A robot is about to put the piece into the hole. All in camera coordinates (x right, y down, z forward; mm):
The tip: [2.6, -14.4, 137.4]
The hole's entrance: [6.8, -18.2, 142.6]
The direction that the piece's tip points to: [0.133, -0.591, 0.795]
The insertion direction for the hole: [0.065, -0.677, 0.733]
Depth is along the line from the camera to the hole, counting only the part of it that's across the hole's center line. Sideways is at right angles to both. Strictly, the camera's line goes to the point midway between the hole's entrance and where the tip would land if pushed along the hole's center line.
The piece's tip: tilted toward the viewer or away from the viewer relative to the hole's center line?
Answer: Away
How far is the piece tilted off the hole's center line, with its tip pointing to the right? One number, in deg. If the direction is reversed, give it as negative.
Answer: 4
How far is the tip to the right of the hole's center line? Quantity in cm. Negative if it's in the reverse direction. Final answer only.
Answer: -0.38
